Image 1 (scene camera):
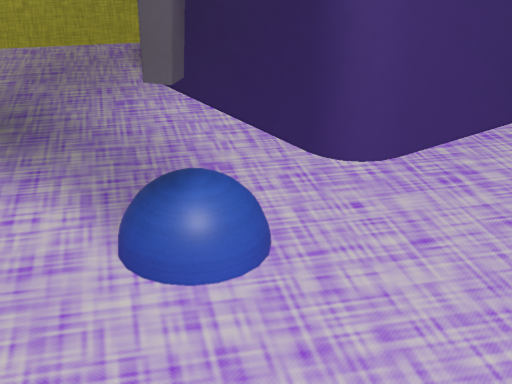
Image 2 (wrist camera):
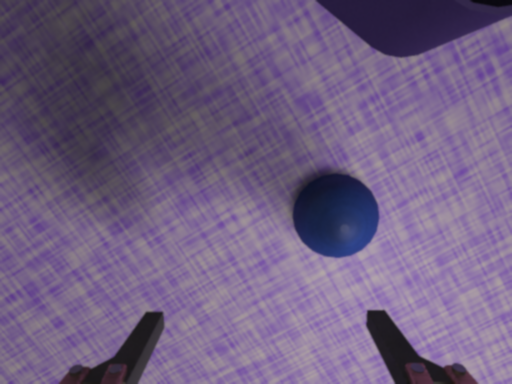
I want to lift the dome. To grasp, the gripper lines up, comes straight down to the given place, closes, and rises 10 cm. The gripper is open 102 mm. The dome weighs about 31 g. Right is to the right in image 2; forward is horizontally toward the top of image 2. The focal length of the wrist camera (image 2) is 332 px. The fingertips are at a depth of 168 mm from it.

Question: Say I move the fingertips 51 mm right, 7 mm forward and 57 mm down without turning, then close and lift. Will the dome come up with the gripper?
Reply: No
